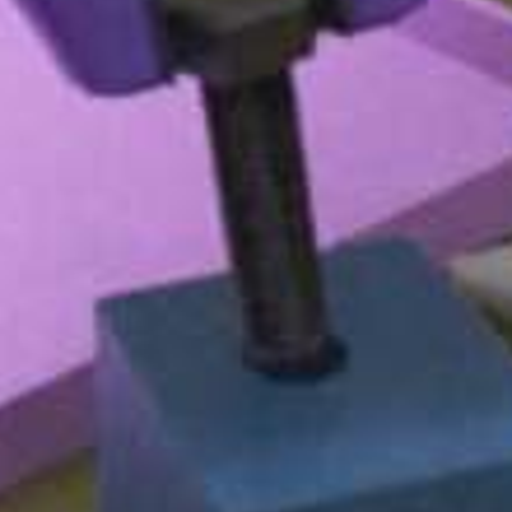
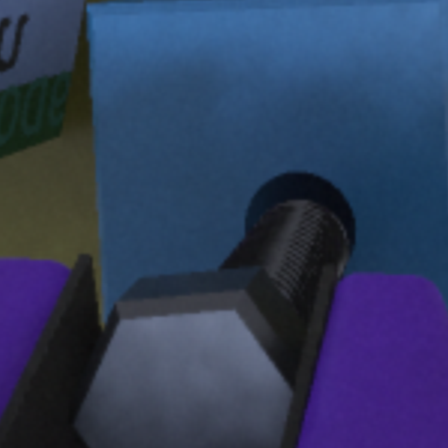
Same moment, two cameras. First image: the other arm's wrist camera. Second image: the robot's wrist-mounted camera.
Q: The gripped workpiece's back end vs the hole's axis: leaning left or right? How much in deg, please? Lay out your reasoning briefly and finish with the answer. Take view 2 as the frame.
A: Tip at (300, 248)
30 mm back along its center line: (209, 382)
If it were straight, that would be at (136, 380)
The difference has a component of 71.0 px right
At about 16.29 px/mm, that's 71.0 / 16.29 = 4.4 mm
Its back end leans asin(4.4 / 30) = 8° that way, so its tip points left
Final answer: Right, 8°

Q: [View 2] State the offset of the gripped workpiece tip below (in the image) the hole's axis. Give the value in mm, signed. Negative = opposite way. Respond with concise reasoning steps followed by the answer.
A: Tip at (300, 248), hole at (299, 229)
Gap along the axis ≈ 1.6 mm
Pushed straight in, it lands at (307, 243)
Its miss has a component of 13.0 px toward the bottom of the picture
Scale that way ≈ 12.48 px/mm
Offset = 13.0 / 12.48 = 1.0 mm
Final answer: 1.0

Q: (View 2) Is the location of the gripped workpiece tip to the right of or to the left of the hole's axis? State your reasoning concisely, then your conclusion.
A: Tip at (300, 248), hole at (299, 229)
Gap along the axis ≈ 1.6 mm
Pushed straight in, it lands at (307, 243)
Its miss has a component of 7.4 px right
Scale that way ≈ 11.99 px/mm
Offset = 7.4 / 11.99 = 0.6 mm
Final answer: Right
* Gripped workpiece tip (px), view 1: (284, 333)
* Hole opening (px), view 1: (295, 353)
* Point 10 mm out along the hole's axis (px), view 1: (297, 255)
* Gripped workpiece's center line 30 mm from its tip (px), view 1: (238, 31)
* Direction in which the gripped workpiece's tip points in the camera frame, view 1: [0.21, 0.78, 0.58]
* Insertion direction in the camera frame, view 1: [0.07, 0.82, 0.57]
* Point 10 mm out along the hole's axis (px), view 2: (256, 263)
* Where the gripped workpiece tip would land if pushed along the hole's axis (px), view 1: (284, 348)

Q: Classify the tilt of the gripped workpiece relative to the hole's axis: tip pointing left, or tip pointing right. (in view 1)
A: Right

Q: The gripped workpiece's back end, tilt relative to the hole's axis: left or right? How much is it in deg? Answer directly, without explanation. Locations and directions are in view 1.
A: Left, 8°
